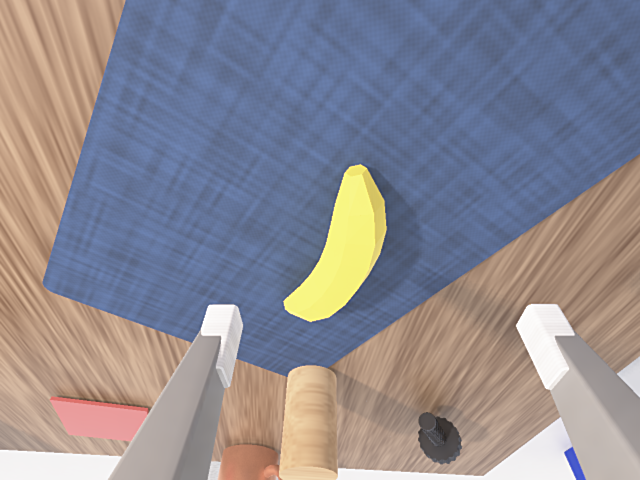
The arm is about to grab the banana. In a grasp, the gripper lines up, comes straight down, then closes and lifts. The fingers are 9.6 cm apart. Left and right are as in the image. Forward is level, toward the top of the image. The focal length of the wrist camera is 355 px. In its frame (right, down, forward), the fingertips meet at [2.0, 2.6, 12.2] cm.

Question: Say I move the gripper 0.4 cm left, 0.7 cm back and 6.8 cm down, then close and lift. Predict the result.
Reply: It's held firmly, and lifts cleanly.
